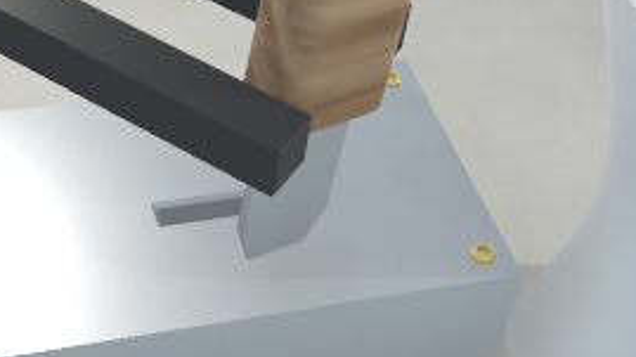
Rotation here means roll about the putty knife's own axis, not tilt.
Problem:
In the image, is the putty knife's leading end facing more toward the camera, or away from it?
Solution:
away
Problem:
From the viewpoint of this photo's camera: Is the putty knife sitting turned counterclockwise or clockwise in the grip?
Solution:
clockwise
